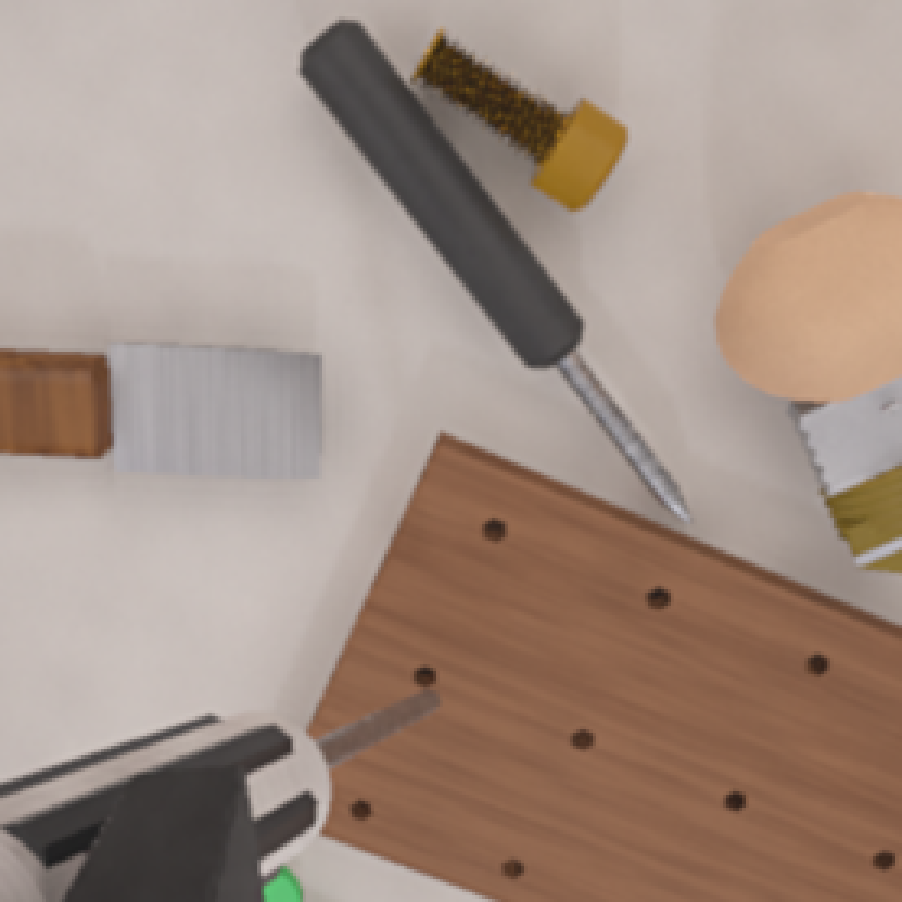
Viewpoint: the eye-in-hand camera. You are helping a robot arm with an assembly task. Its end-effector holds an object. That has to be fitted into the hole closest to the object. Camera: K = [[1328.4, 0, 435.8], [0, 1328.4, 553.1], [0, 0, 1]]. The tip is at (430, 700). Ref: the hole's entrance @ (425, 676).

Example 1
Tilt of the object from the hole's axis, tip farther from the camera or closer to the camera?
farther
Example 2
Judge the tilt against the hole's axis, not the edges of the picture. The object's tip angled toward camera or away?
away
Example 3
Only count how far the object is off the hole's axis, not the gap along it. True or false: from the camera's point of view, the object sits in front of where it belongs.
True
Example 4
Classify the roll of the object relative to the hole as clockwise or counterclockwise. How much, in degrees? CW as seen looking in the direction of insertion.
Can't tell exactly from this view: somewhere between 13 degrees clockwise and 23 degrees counterclockwise. I'd look again from closer, or from another side.
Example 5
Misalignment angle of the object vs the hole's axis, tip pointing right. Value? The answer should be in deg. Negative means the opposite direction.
14
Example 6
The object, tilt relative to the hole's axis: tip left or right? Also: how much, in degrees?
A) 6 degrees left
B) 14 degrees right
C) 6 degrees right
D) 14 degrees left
B
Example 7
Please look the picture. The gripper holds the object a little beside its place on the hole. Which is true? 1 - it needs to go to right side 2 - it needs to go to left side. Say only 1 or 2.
2
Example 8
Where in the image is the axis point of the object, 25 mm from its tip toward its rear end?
(390, 720)
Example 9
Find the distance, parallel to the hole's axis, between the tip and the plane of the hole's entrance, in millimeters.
12.3 mm
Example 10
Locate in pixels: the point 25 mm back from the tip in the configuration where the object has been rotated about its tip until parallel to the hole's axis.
(423, 775)
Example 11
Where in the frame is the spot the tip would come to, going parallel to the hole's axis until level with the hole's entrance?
(432, 668)
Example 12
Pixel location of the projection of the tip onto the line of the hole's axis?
(422, 708)
